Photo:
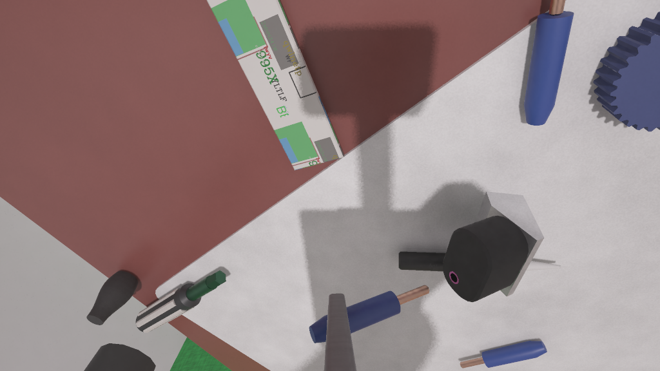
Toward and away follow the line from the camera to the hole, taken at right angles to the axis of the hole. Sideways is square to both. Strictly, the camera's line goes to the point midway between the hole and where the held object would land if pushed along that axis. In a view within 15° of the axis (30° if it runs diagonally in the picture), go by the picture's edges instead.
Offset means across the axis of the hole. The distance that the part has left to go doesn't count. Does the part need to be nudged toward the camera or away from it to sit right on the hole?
Toward it
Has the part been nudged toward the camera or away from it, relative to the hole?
Away from it
